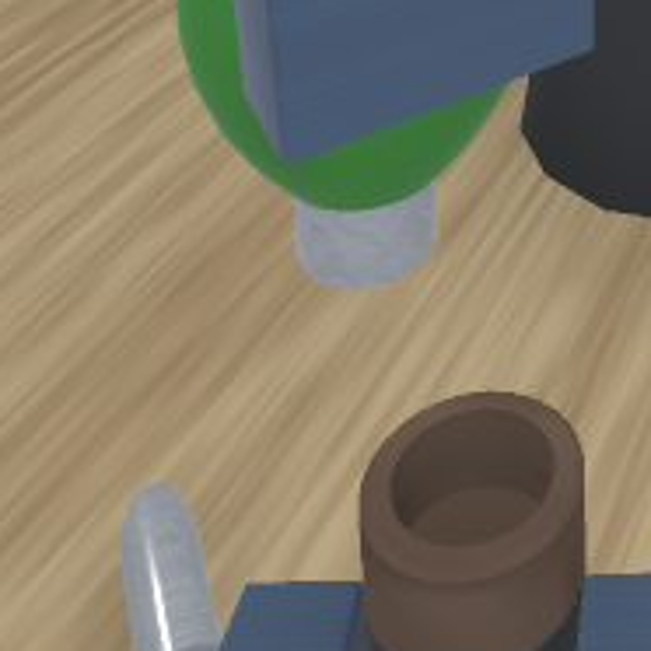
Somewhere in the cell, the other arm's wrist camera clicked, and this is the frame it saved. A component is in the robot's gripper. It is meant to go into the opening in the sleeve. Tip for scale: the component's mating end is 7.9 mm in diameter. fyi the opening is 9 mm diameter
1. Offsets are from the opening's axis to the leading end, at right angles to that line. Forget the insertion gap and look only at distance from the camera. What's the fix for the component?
Move it toward the camera.
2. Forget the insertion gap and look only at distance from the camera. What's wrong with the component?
Too far from the camera.
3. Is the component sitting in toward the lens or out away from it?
out
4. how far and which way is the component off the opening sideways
5.2 mm left
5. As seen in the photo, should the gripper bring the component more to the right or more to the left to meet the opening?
It should bring it more to the right.
